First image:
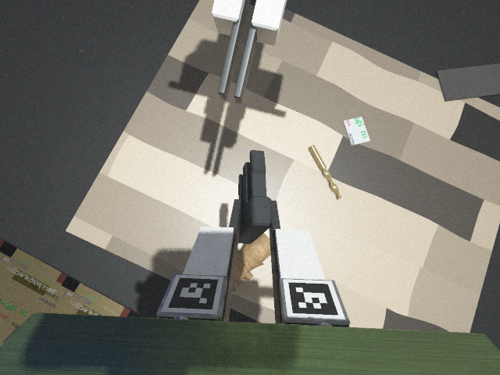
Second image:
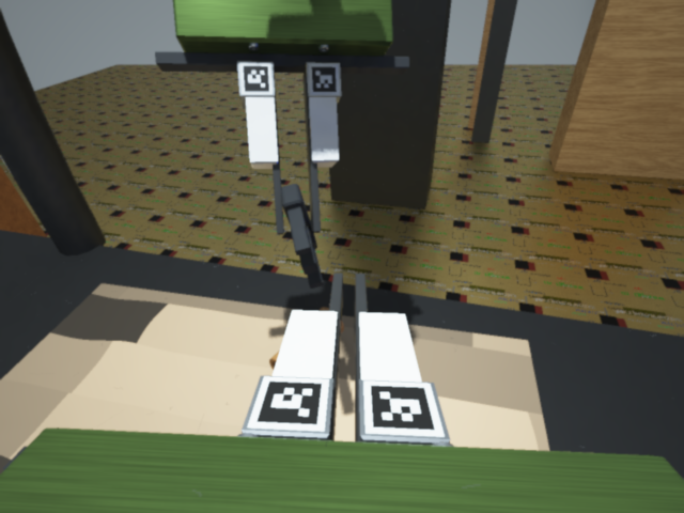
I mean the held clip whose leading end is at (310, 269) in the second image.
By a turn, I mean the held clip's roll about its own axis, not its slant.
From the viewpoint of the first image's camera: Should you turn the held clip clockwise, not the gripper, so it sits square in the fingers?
no
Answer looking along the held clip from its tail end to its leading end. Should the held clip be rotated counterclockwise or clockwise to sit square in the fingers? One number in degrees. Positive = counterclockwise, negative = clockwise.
14
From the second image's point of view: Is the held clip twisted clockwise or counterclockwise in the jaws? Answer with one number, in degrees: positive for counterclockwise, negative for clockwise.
14
